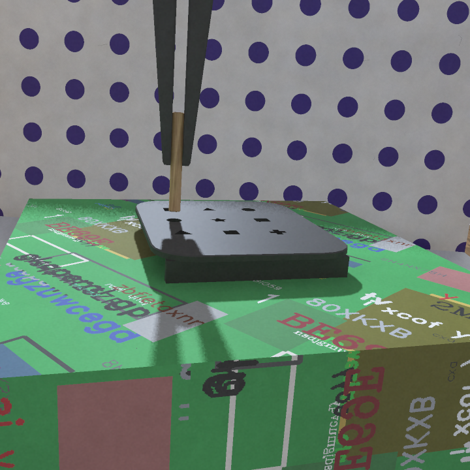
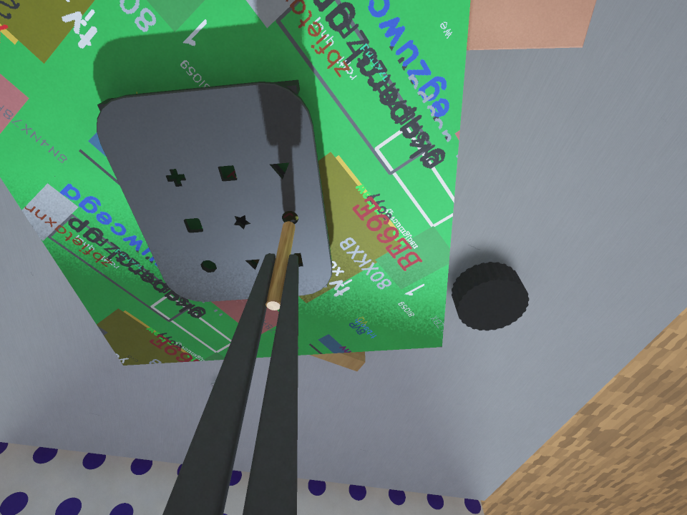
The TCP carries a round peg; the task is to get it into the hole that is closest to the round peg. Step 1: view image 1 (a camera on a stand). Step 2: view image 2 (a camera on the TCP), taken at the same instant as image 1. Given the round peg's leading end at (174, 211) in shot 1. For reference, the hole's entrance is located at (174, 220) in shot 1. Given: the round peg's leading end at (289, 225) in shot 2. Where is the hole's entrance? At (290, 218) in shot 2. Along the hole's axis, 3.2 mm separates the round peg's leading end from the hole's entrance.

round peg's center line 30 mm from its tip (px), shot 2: (277, 286)
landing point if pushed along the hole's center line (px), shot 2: (290, 221)
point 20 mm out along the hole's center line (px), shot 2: (283, 249)
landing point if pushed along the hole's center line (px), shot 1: (174, 219)
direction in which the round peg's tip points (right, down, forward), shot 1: [-0.06, 0.99, 0.16]
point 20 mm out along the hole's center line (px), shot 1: (175, 168)
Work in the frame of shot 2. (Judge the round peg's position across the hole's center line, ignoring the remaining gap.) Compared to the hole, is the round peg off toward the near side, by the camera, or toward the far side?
Toward the far side, 1.4 mm.
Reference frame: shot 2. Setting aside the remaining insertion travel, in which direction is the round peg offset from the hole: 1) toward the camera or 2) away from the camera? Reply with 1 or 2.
2
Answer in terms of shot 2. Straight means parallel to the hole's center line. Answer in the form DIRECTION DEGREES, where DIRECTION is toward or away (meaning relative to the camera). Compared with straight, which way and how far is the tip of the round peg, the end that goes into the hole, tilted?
toward 6
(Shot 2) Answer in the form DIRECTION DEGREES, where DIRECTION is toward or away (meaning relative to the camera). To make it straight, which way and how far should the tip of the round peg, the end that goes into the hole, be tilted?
away 6
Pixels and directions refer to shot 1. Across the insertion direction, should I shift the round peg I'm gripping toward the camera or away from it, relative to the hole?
I should shift it toward the camera.
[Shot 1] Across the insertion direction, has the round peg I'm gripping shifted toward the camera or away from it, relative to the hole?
It has shifted away from the camera.
